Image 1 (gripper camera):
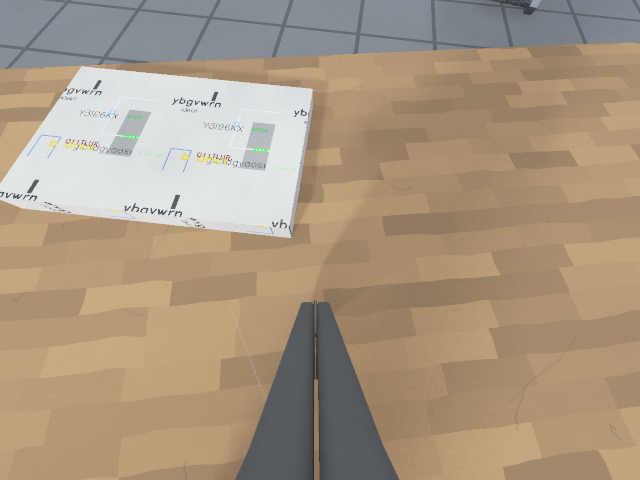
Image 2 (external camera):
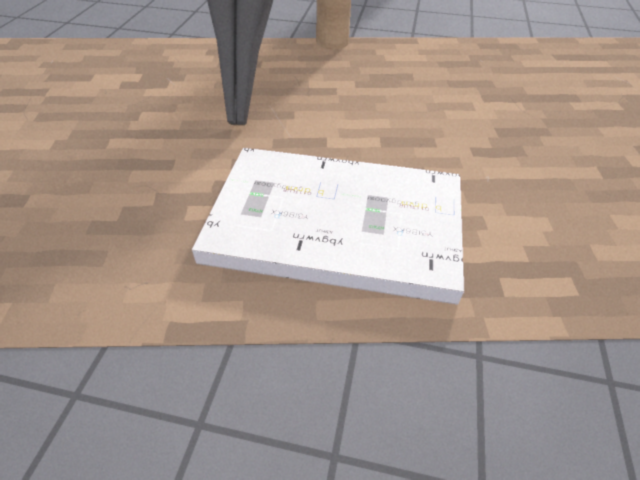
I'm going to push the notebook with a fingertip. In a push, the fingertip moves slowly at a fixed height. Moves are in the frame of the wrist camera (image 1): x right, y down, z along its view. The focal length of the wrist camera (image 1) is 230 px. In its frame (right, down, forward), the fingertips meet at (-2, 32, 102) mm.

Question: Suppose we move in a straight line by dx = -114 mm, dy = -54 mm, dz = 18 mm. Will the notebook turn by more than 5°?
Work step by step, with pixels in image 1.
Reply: The push goes from (315, 312) to (97, 197).
In image 1, it goes mostly left.
The center of mass is at (177, 144).
The push's line passes below the center of mass.
Pushing left, below the center of mass, turns it clockwise.
Answer: Yes

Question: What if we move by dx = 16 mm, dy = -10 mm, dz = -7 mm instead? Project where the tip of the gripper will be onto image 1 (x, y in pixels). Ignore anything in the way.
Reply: (352, 292)
